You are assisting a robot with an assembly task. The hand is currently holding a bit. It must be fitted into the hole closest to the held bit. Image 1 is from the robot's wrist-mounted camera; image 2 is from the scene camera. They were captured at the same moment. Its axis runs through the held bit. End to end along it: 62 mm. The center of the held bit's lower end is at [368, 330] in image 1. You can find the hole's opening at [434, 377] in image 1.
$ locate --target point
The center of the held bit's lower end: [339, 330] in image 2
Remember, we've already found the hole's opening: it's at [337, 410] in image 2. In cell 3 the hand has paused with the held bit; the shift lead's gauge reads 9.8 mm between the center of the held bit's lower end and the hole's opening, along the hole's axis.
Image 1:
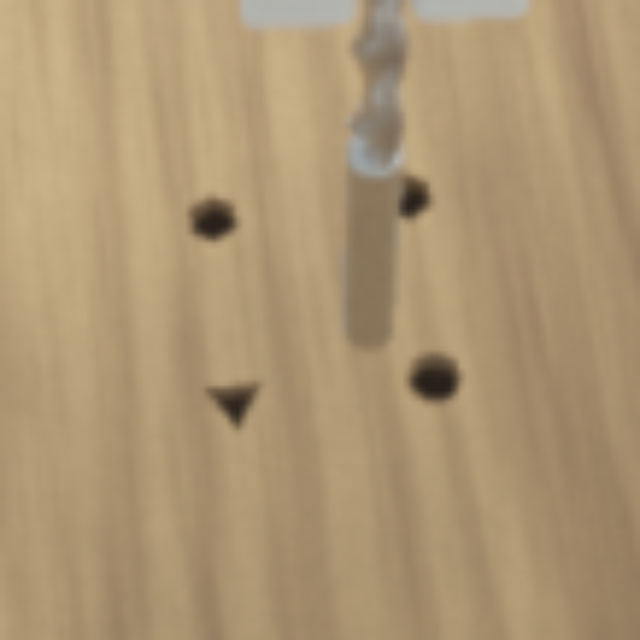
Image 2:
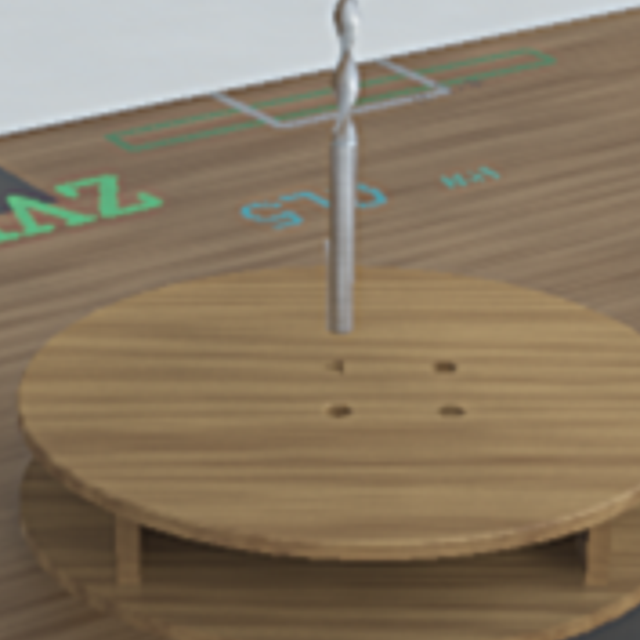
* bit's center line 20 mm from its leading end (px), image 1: [372, 204]
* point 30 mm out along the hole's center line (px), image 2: [341, 205]
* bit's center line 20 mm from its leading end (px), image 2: [342, 194]
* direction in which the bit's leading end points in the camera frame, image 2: [-0.04, 0.91, 0.41]
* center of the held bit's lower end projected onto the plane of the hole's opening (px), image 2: [337, 395]
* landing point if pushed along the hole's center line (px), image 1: [367, 382]

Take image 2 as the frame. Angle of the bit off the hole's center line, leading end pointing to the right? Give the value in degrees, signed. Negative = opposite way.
0.0

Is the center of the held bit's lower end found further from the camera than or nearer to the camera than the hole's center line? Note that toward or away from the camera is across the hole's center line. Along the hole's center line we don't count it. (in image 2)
further

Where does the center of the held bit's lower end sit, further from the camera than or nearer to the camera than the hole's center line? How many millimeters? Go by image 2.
5.1 mm further

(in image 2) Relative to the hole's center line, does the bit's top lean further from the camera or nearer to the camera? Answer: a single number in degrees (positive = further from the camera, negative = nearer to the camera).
0.0

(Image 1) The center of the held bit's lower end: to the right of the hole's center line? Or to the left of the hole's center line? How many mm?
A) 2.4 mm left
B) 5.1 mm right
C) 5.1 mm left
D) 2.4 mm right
C

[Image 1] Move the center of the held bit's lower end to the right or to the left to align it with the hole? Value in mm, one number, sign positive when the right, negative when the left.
+5.1
